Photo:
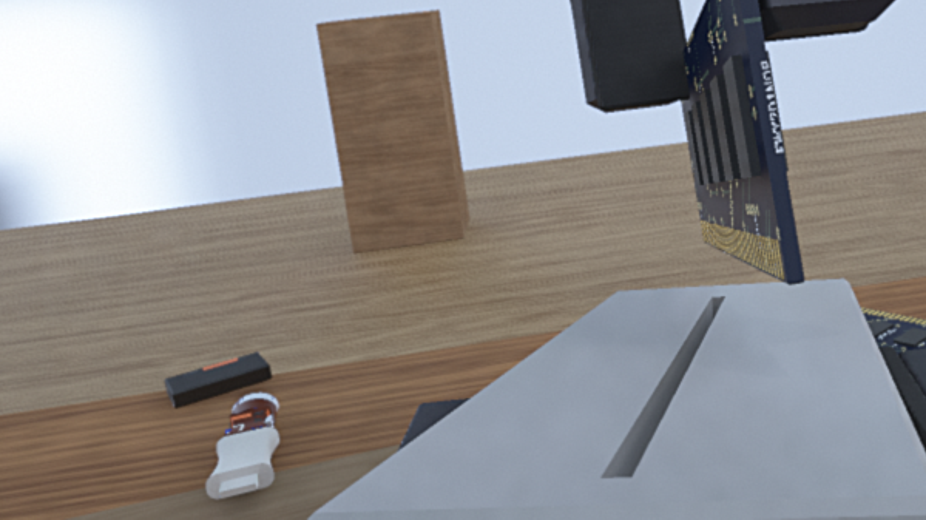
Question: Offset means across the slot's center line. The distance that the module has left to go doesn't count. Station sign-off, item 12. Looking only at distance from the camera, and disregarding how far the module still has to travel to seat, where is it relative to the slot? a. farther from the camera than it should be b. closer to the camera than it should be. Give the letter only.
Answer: a
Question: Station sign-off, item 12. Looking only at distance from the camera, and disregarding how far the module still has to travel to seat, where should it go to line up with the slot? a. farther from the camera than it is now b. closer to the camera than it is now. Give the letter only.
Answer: b
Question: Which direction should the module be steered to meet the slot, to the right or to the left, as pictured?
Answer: It should be steered to the left.
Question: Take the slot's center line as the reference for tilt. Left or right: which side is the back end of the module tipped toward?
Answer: Left
